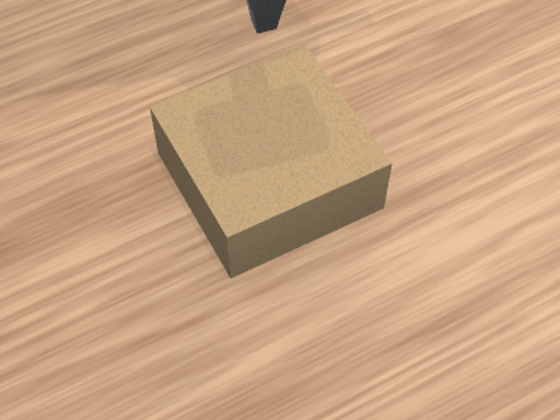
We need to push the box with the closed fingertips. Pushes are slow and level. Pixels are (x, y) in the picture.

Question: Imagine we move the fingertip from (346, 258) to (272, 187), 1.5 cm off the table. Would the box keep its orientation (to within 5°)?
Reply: No
